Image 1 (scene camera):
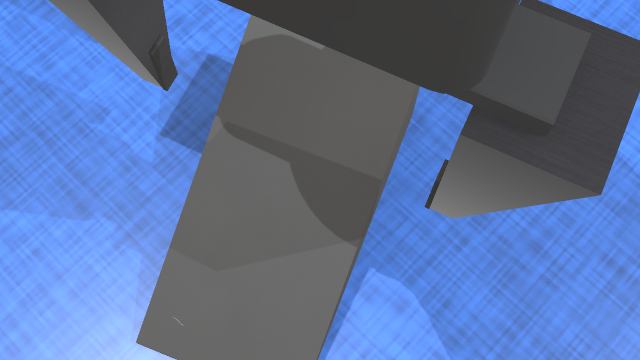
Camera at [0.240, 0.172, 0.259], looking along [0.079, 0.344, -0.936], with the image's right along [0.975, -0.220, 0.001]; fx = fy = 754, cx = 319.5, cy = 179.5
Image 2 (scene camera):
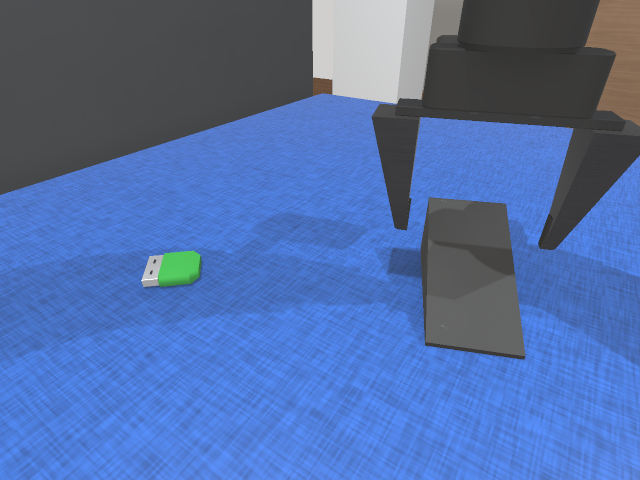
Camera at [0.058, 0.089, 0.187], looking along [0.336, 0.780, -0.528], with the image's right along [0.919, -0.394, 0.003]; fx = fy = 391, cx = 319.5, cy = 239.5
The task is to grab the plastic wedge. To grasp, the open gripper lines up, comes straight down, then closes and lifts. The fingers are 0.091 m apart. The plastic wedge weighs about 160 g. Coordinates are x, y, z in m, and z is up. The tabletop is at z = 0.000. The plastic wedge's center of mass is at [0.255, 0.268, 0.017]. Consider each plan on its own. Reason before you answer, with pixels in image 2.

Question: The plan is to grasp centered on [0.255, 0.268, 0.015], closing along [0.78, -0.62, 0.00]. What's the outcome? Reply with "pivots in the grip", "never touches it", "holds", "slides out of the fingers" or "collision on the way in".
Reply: Open fingertips: [403, 254] and [528, 273]
Their height above the table: 0.015 m
Way in: clear.
The fingers overlap it by 0.020 m from their tips.
Width at the pads: 0.059 m
Once gripped, the pads press on it about 5° from head-on.
Weight: about 160 g
Center of mass: [464, 262], 0.001 m horizontally from the middle of where it's gripped
The pads can hold that.
Answer: holds

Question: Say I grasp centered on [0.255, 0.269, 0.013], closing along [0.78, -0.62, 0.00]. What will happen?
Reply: Open fingertips: [403, 256] and [528, 275]
Their height above the table: 0.013 m
Way in: clear.
The fingers overlap it by 0.023 m from their tips.
Width at the pads: 0.059 m
Once gripped, the pads press on it about 5° from head-on.
Weight: about 160 g
Center of mass: [464, 262], 0.001 m horizontally from the middle of where it's gripped
The pads can hold that.
Answer: It's held firmly, and lifts cleanly.

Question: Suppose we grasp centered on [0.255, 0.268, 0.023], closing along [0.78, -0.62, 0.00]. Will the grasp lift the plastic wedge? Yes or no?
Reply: Open fingertips: [404, 246] and [532, 265]
Their height above the table: 0.023 m
Way in: clear.
The fingers overlap it by 0.013 m from their tips.
Width at the pads: 0.059 m
Once gripped, the pads press on it about 5° from head-on.
Weight: about 160 g
Center of mass: [464, 262], 0.001 m horizontally from the middle of where it's gripped
The pads can hold that.
Answer: Yes
